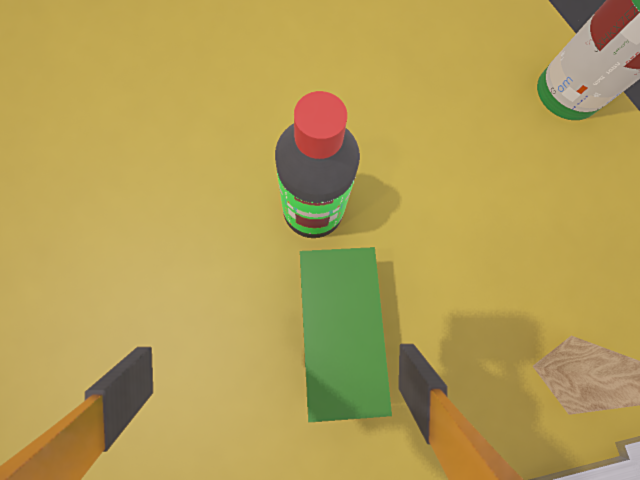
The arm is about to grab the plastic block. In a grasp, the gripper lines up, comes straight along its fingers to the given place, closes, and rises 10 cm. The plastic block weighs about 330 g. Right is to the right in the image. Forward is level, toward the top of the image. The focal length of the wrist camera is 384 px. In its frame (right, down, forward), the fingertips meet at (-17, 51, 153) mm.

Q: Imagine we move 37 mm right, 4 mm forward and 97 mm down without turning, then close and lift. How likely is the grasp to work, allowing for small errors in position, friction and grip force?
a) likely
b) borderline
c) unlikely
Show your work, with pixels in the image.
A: Open fingertips: (269, 351) and (418, 349)
Their height above the table: 67 mm
Way in: clear.
Between the pads: nothing. They close 2 mm short of it.
Answer: c

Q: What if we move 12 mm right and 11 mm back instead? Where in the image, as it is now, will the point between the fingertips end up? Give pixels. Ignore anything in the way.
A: (308, 398)

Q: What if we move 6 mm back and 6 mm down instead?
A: (278, 382)

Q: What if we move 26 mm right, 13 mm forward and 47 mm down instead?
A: (333, 335)

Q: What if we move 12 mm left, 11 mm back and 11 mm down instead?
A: (248, 395)

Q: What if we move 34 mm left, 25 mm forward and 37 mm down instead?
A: (216, 312)

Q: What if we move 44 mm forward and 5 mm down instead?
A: (281, 262)

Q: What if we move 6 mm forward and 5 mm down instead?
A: (278, 351)

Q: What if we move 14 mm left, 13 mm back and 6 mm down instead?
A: (243, 400)
